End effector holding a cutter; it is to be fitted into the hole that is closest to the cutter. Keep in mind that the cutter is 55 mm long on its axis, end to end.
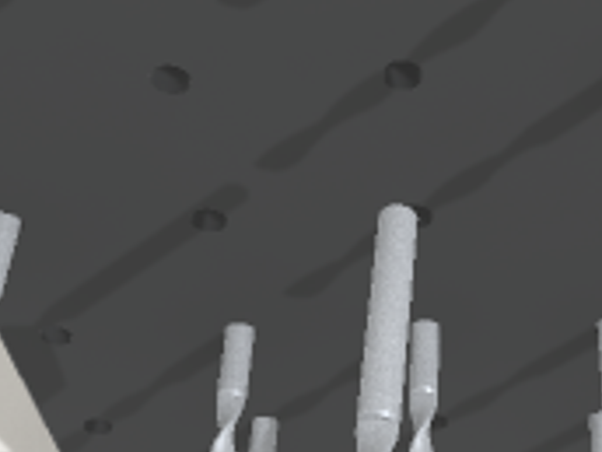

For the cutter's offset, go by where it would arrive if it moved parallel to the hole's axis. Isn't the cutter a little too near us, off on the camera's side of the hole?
Yes
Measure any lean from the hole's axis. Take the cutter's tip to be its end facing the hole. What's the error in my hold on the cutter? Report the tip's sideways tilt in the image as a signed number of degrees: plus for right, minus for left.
3°
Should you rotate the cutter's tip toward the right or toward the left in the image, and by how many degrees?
Toward the left, 3°
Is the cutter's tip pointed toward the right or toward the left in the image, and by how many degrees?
Toward the right, 3°
